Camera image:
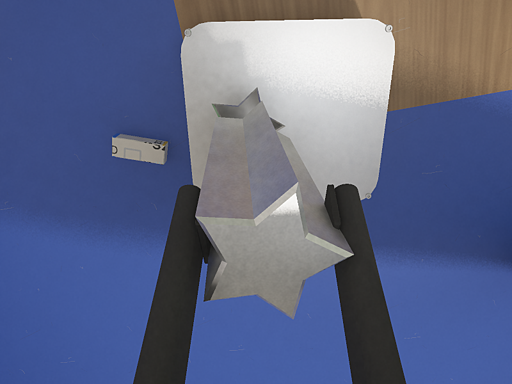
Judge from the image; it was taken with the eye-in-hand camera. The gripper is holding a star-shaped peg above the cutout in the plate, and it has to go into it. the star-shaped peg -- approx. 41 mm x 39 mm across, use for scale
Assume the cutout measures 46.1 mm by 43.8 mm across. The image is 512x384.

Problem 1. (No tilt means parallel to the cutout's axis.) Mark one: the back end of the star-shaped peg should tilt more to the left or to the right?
left
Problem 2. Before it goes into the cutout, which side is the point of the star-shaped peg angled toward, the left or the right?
It's angled toward the left.
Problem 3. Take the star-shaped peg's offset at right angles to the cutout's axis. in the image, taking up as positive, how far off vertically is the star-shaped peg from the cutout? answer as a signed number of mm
+2.5 mm
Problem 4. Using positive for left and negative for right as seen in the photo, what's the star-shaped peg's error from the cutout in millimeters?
-3.1 mm
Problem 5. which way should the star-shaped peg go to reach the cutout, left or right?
left
